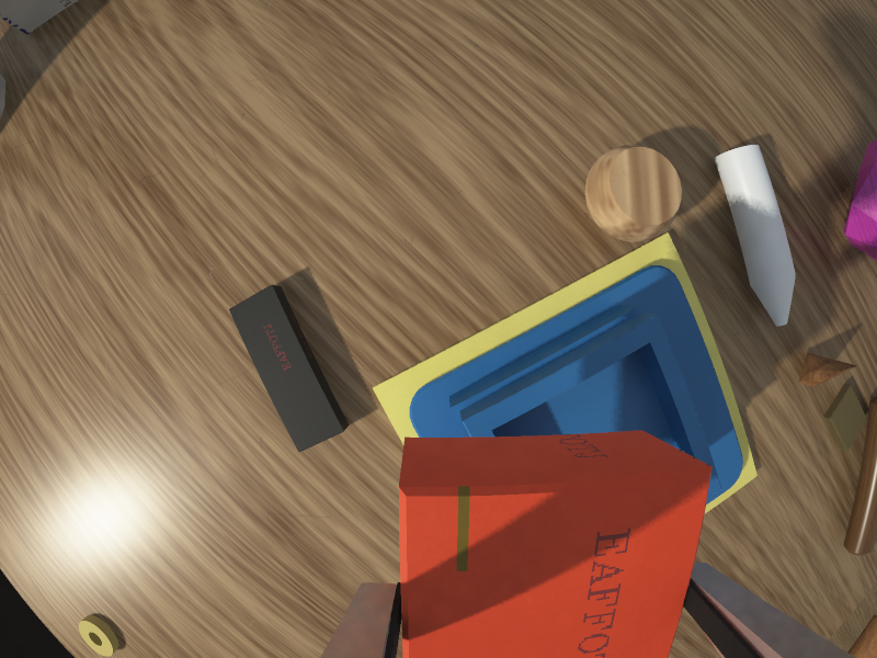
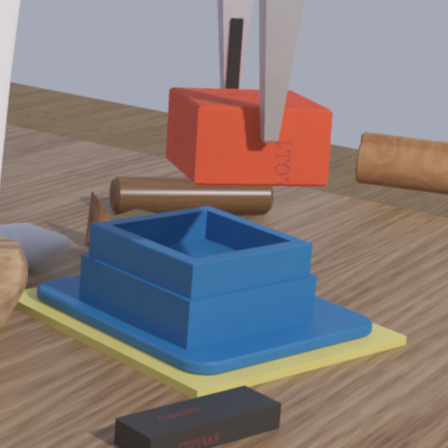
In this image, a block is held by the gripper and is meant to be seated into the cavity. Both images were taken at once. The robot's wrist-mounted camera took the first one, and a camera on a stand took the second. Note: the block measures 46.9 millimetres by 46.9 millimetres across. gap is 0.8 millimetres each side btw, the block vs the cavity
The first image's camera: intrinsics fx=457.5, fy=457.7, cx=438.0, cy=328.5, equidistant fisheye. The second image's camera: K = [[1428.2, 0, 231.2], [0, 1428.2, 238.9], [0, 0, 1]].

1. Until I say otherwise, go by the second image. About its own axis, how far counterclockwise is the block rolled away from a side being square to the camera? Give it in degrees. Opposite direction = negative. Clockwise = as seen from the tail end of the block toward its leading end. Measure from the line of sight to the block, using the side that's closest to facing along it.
16
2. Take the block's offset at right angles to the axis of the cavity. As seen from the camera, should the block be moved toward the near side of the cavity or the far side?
far
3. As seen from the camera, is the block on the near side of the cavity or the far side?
near
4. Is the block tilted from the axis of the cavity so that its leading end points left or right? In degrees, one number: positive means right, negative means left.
1
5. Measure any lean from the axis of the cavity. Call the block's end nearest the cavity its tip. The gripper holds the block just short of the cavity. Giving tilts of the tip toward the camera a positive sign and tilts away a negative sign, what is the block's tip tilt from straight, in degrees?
+2°
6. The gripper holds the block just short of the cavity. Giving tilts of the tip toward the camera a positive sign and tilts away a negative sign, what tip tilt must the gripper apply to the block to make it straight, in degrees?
-2°
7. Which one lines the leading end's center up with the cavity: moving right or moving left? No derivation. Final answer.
Left
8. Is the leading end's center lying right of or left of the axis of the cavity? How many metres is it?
0.0137 m right
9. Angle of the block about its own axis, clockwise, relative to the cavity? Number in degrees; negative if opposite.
28
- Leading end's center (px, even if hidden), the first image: (522, 543)
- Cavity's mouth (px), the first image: (609, 462)
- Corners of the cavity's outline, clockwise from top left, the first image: (491, 430), (650, 342), (703, 485), (563, 568)
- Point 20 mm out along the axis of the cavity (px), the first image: (637, 488)
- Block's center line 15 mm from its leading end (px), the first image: (540, 582)
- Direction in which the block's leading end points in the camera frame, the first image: [-0.04, -0.03, 1.00]
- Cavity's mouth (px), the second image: (201, 232)
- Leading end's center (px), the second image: (243, 173)
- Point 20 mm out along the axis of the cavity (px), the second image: (205, 181)
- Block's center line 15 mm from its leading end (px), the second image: (246, 131)
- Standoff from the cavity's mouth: 0.0306 m
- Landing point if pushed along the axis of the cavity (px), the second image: (236, 255)
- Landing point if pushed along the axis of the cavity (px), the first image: (503, 489)
